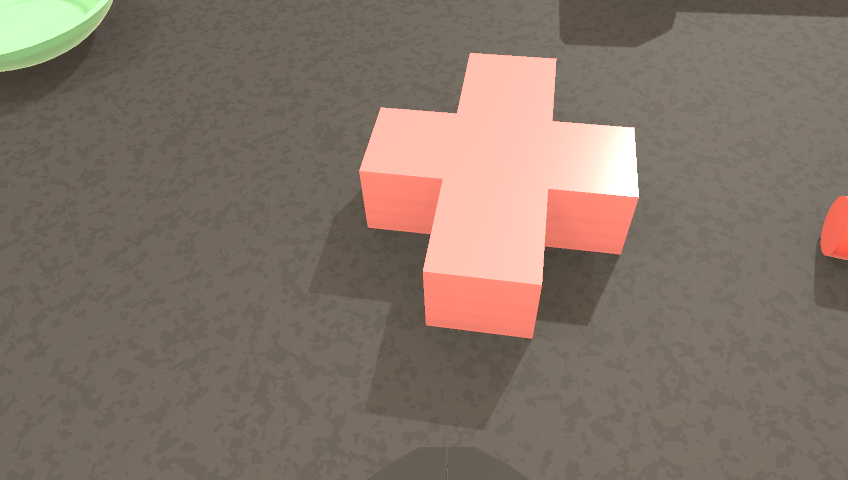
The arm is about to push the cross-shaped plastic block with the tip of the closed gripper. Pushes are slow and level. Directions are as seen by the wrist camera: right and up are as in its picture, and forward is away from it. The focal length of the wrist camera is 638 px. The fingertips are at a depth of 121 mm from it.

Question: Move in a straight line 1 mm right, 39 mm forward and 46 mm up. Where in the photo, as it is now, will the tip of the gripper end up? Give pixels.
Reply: (446, 221)

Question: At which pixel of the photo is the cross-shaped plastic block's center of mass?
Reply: (497, 178)

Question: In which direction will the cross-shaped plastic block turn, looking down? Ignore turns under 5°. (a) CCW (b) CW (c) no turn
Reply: b

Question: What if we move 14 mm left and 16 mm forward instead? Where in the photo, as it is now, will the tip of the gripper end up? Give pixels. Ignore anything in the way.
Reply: (380, 430)

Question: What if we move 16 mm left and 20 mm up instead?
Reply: (360, 350)

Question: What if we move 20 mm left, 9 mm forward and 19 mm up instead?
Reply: (348, 346)
